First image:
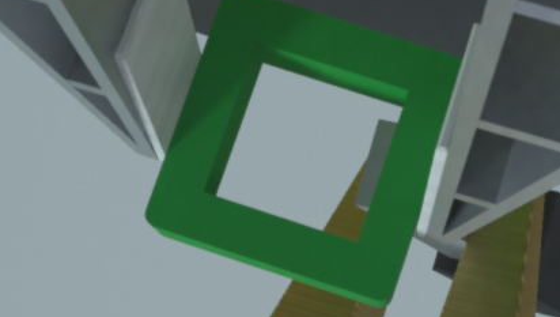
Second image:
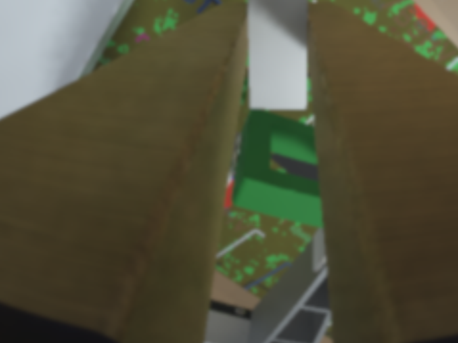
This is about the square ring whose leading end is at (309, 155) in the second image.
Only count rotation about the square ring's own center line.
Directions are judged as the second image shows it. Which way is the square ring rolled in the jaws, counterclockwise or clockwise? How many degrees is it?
Counterclockwise, 1.6°

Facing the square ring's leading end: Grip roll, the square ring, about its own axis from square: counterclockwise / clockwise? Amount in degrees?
Counterclockwise, 1.6°

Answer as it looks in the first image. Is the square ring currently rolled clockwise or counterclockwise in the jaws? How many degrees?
Clockwise, 1.6°
